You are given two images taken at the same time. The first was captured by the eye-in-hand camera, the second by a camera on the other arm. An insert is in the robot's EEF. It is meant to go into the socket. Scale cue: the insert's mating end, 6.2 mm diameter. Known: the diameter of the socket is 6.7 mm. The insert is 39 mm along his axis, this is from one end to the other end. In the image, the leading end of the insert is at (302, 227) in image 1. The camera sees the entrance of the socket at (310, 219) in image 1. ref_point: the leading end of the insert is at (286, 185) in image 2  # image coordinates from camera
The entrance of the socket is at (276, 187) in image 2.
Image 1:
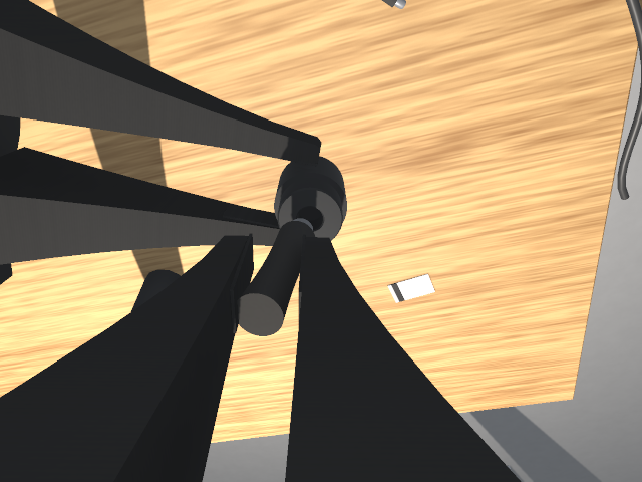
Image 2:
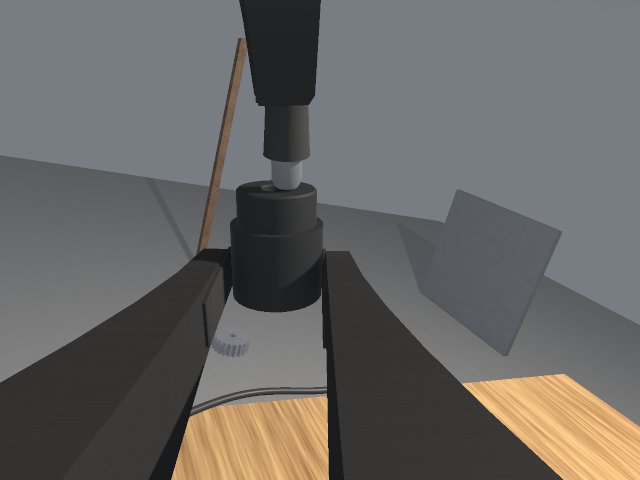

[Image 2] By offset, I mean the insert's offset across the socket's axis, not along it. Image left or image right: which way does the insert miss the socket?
Image right

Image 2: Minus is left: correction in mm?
-2.0 mm

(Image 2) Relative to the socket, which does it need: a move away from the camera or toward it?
away

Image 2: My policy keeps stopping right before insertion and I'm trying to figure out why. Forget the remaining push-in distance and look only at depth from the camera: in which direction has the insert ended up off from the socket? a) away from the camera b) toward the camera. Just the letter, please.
b

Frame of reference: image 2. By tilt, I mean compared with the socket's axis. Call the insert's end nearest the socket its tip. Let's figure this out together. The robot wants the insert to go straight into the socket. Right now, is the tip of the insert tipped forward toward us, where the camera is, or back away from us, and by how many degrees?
Back away from us, 10 degrees.
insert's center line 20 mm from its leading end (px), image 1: (283, 264)
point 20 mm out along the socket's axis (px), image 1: (308, 257)
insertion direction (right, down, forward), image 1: [0.00, -0.45, 0.89]
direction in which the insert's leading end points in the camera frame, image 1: [0.17, -0.43, 0.89]
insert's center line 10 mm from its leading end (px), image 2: (286, 137)
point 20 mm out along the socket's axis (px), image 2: (275, 87)
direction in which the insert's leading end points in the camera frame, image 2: [-0.04, 0.88, 0.48]
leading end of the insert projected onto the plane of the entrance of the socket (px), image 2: (286, 189)
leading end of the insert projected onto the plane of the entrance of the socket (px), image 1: (302, 225)

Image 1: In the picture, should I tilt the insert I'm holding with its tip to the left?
Yes

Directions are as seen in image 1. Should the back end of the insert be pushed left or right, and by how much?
Right, 10°
